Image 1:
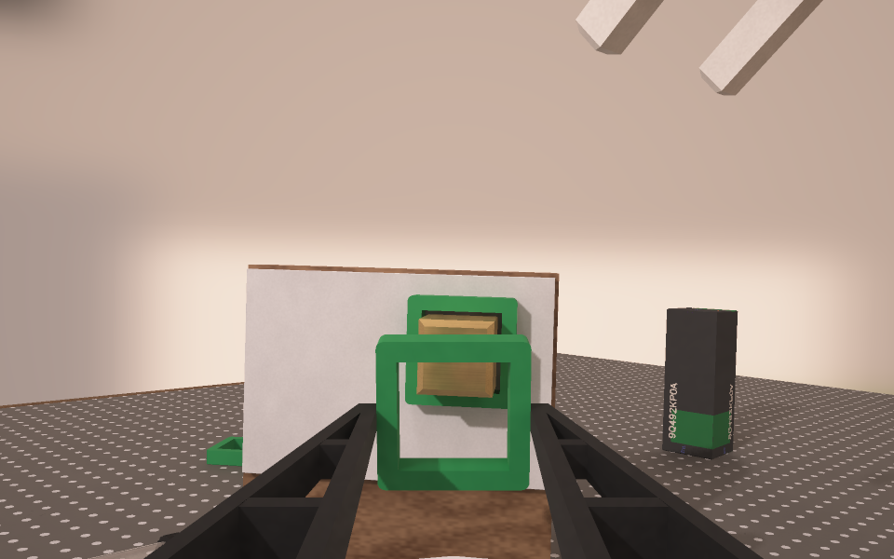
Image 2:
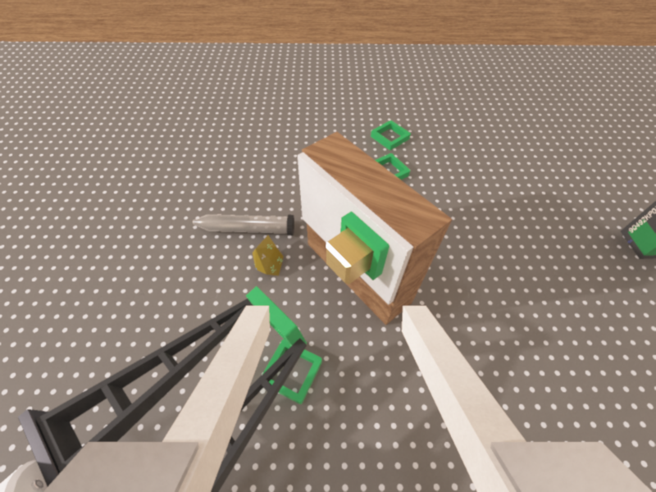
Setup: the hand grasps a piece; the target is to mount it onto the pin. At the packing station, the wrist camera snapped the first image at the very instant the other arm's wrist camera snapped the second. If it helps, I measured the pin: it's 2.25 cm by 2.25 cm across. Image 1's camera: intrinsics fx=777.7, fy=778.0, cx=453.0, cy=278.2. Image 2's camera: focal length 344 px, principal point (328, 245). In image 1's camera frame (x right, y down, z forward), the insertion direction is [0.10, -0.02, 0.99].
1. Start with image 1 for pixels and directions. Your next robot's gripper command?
Swing the piece's rear end 6° left and 8° up in the image, pivoting on its leading end. Shift the piece 4 mm left and 6 mm up in the image. Then push it straight on.
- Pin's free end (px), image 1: (454, 358)
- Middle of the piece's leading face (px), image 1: (453, 406)
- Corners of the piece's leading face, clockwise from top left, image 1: (378, 334), (528, 334), (526, 476), (380, 476)
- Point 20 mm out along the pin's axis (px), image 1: (447, 367)
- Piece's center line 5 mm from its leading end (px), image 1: (453, 412)
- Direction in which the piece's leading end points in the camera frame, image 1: [0.00, -0.15, 0.99]
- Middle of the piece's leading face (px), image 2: (282, 315)
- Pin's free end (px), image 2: (335, 265)
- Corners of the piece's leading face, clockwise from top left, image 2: (255, 285), (297, 326), (307, 343), (270, 307)
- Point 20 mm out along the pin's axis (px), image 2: (310, 283)
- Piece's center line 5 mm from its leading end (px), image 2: (276, 321)
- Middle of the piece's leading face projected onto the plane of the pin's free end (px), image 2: (339, 274)
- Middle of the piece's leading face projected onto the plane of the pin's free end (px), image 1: (468, 379)
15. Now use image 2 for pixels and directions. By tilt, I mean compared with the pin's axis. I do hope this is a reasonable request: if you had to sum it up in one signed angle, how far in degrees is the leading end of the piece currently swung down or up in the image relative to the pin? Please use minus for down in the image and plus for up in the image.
+8°
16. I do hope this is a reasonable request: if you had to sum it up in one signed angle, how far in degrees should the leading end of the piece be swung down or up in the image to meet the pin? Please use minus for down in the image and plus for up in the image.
-8°
